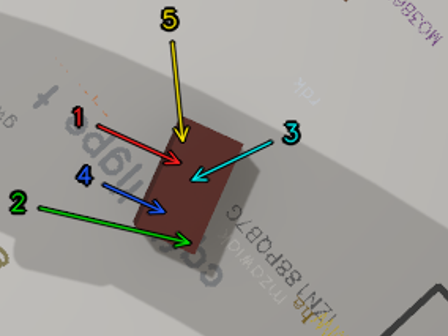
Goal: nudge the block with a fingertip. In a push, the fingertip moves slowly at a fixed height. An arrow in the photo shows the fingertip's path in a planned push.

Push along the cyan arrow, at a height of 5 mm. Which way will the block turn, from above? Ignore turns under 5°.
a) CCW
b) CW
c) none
a
